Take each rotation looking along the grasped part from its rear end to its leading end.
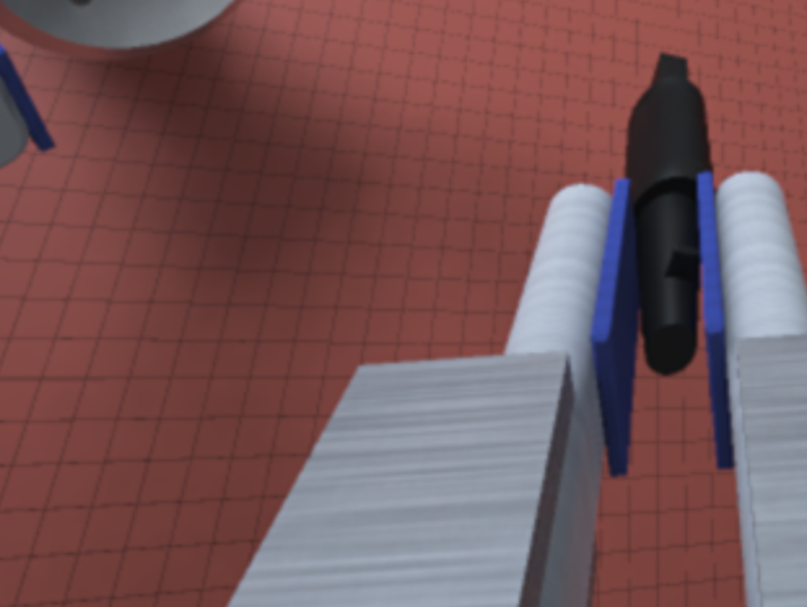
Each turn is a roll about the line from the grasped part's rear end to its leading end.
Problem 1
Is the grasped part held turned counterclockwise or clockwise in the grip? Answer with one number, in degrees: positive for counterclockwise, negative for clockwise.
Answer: -21

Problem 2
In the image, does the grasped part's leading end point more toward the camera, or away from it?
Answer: Away
